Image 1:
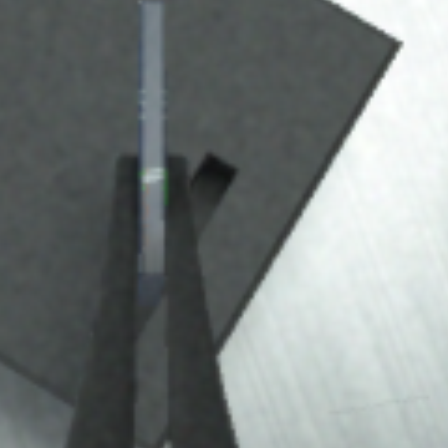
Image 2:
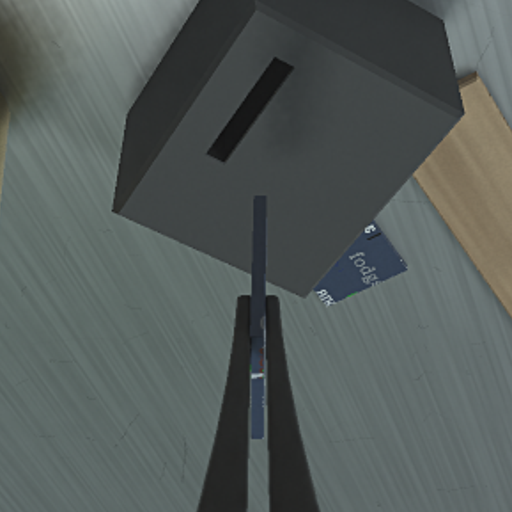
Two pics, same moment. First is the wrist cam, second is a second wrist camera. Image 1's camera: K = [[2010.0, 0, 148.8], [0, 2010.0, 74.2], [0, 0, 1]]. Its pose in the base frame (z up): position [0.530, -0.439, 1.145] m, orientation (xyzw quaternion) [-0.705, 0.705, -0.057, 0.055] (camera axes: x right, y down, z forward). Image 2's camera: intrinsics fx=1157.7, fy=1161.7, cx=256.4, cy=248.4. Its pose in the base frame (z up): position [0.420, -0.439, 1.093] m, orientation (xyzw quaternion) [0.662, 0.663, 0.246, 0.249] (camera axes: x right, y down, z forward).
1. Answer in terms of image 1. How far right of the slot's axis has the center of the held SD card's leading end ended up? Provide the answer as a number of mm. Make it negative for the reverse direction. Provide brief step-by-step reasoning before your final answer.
Leading end at (147, 187), slot at (167, 255)
Gap along the axis ≈ 34.9 mm
Pushed straight in, it lands at (147, 218)
Its miss has a component of 20.1 px left
Scale that way ≈ 8.45 px/mm
Offset = 20.1 / 8.45 = 2.4 mm
Answer: -2.4
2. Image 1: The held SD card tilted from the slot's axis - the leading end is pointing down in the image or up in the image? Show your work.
Leading end at (147, 187)
30 mm back along its center line: (152, 140)
If it were straight, that would be at (148, 151)
The difference has a component of 11.7 px up in the image
At about 11.44 px/mm, that's 11.7 / 11.44 = 1.0 mm
Its back end leans asin(1.0 / 30) = 2° that way, so its leading end points down in the image
Answer: down
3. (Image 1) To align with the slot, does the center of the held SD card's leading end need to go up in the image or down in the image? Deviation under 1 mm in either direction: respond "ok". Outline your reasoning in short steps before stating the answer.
Leading end at (147, 187), slot at (167, 255)
Gap along the axis ≈ 34.9 mm
Pushed straight in, it lands at (147, 218)
Its miss has a component of 37.1 px up in the image
Scale that way ≈ 8.45 px/mm
Offset = 37.1 / 8.45 = 4.4 mm
Answer: down
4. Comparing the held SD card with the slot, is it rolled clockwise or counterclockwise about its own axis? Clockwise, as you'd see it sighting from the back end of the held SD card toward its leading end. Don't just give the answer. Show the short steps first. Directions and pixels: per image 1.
Across its leading end, its midline runs from (137, 187) to (158, 187)
Matched to the slot, that would run from (138, 182) to (156, 192)
So it's rolled about 31° counterclockwise
Answer: counterclockwise
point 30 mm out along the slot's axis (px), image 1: (170, 234)
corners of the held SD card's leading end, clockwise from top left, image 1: (137, 71), (157, 71), (158, 306), (137, 306)
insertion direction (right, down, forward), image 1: [0.00, 0.16, 0.99]
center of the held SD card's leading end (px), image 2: (260, 247)
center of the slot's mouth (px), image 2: (248, 112)
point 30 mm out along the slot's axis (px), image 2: (246, 210)
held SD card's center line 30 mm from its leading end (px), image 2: (257, 380)
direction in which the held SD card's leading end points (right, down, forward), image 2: [0.02, -0.68, 0.73]
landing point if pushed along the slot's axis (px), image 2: (260, 131)
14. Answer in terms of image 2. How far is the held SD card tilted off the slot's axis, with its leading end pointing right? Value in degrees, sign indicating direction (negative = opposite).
1
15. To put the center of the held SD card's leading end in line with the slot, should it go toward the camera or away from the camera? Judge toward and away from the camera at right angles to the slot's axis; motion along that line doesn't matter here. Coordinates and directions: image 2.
toward
